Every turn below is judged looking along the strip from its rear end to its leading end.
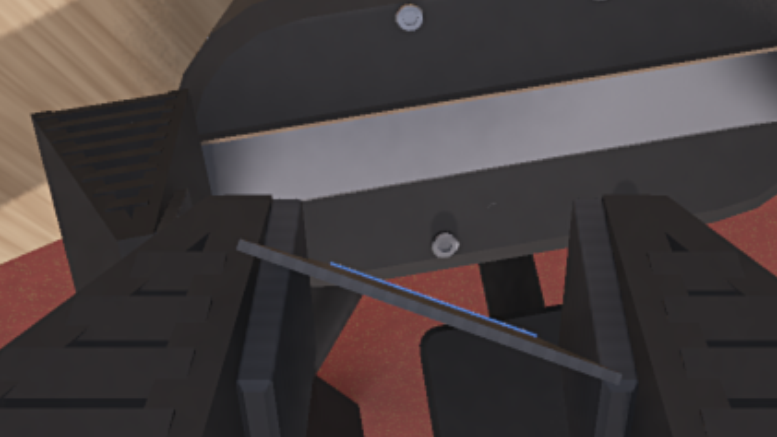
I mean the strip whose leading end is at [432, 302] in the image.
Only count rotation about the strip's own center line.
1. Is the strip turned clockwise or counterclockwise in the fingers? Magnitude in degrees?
19 degrees clockwise

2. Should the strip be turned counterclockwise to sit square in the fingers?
yes
